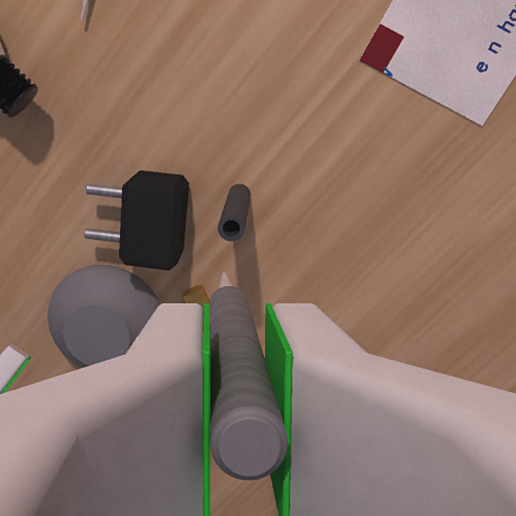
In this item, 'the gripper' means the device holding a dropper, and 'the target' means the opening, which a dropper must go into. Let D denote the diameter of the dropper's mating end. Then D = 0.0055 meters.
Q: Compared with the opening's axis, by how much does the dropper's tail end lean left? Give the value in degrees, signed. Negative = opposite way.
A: -4
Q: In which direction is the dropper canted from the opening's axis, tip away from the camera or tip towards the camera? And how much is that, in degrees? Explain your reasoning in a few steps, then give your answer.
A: Tip at [224, 274]
50 mm back along its center line: [230, 319]
If it were straight, that would be at [203, 363]
The difference has a component of 47.0 px towards the camera
At about 4.58 px/mm, that's 47.0 / 4.58 = 10.3 mm
Its tail end leans asin(10.3 / 50) = 12° that way, so its tip points away from the camera
Answer: 12° away
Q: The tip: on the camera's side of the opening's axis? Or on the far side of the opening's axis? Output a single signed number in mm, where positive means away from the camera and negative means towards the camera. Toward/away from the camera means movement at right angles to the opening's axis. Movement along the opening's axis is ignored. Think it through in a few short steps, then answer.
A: Tip at [224, 274], opening at [231, 228]
Gap along the axis ≈ 42.8 mm
Pushed straight in, it lands at [234, 229]
Its miss has a component of 0.5 px away from the camera
Scale that way ≈ 2.81 px/mm
Offset = 0.5 / 2.81 = 0.2 mm
Answer: +0.2
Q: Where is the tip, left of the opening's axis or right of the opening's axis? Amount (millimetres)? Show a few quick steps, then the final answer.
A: Tip at [224, 274], opening at [231, 228]
Gap along the axis ≈ 42.8 mm
Pushed straight in, it lands at [234, 229]
Its miss has a component of 3.3 px right
Scale that way ≈ 2.94 px/mm
Offset = 3.3 / 2.94 = 1.1 mm
Answer: 1.1 mm right
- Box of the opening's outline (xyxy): [222, 220, 240, 236]
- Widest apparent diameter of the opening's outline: 18 px
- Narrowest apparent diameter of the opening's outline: 17 px
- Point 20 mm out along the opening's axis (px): [226, 246]
